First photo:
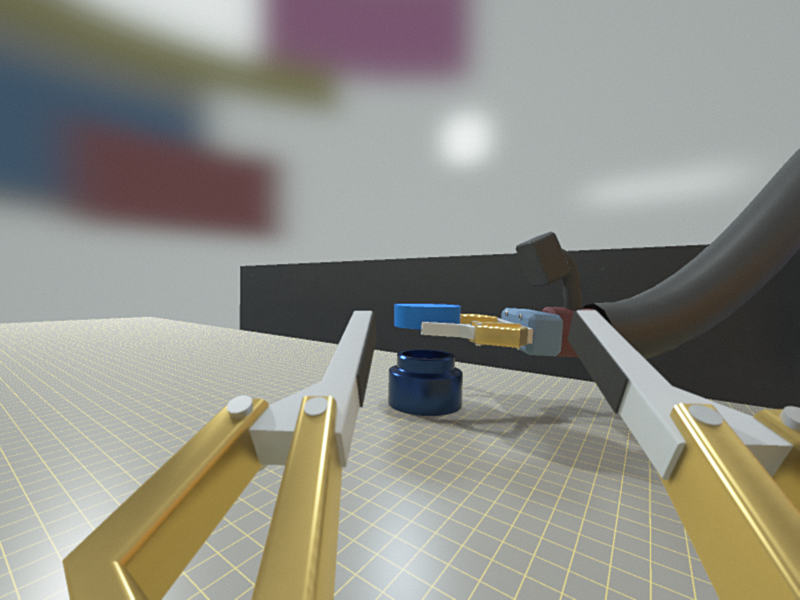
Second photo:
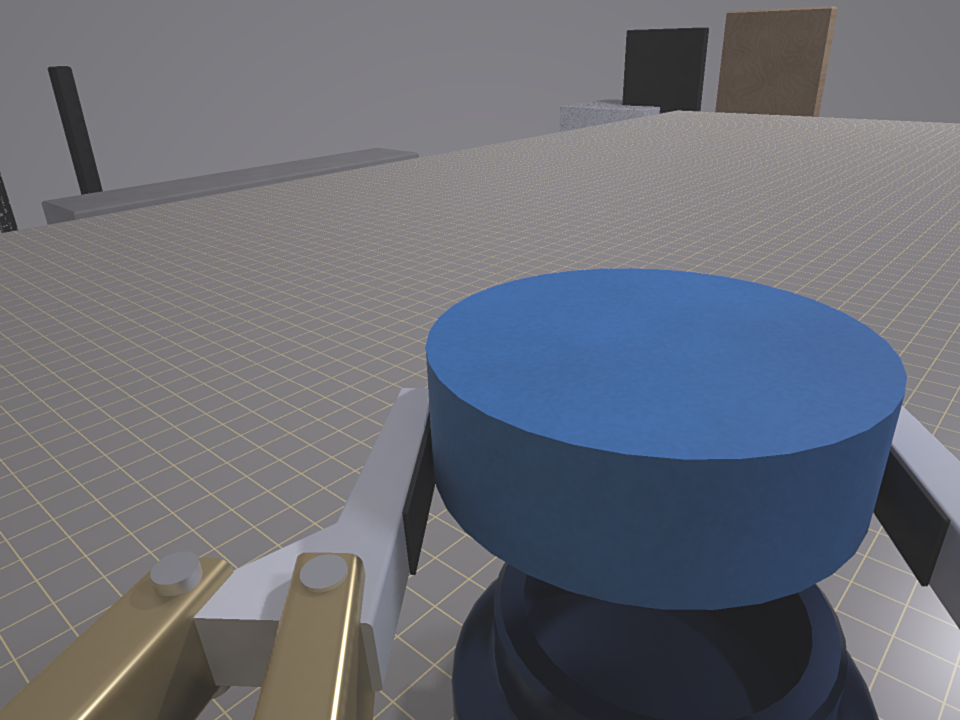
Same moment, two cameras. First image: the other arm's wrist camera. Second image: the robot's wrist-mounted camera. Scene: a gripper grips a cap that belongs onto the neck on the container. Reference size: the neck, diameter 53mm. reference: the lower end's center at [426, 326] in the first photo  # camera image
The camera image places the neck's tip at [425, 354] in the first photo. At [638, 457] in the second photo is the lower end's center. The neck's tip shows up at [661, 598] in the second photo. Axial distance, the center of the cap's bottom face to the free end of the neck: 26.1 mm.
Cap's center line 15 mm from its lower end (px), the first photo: [427, 309]
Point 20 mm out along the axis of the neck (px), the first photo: [426, 332]
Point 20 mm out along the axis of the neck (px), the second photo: [673, 494]
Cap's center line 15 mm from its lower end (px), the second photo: [647, 361]
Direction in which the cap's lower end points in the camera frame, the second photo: [0.02, 0.91, 0.42]
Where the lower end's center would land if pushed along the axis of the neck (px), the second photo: [626, 596]
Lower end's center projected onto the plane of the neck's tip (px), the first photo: [426, 355]

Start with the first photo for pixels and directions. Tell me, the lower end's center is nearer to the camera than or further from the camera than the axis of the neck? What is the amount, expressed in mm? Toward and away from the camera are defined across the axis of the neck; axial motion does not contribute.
Nearer, 5.4 mm

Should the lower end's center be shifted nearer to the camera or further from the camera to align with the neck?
Further
